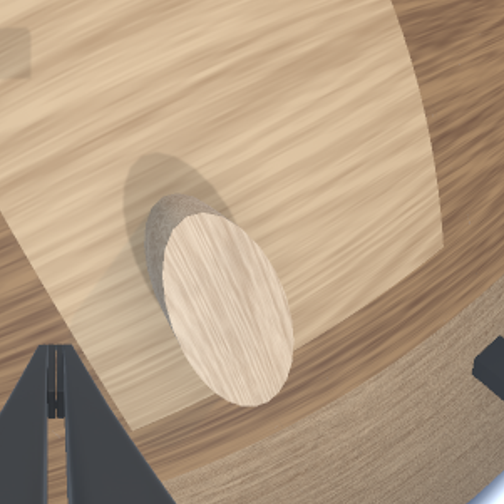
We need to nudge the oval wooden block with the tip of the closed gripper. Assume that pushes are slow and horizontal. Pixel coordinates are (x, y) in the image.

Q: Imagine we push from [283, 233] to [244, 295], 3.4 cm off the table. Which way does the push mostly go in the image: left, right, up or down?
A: down

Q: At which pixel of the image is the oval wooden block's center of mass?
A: [221, 306]

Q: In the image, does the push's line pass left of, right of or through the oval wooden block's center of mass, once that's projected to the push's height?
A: Through it

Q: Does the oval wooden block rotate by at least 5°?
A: No
